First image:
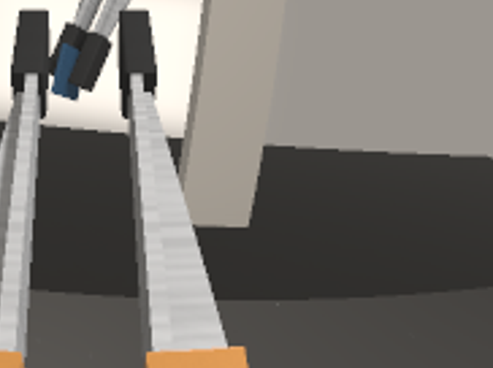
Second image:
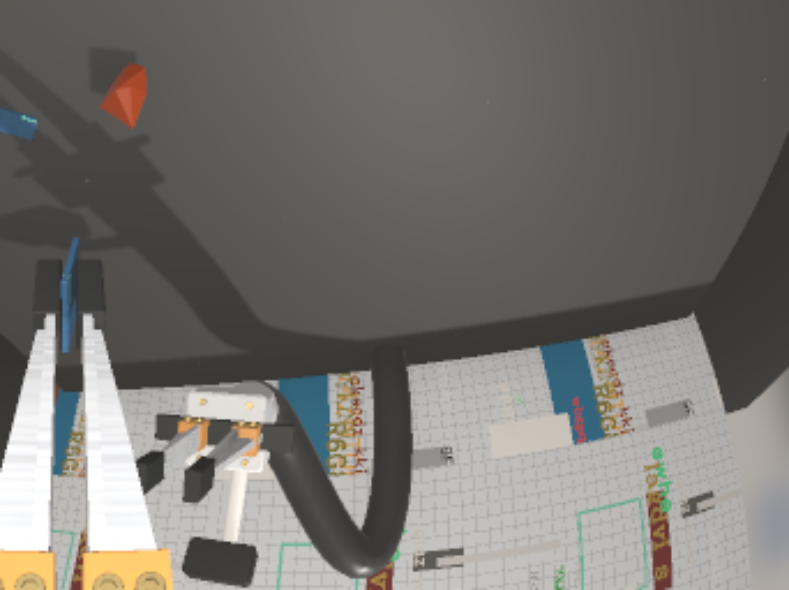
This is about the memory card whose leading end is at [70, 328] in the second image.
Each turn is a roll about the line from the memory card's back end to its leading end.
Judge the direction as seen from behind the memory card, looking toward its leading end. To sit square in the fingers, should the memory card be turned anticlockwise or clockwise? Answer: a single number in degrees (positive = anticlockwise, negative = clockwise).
10

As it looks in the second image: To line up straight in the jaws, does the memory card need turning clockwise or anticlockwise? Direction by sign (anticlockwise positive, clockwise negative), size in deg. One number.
10

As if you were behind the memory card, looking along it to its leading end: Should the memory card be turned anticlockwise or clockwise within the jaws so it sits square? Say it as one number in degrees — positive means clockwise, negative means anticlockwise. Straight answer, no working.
-10
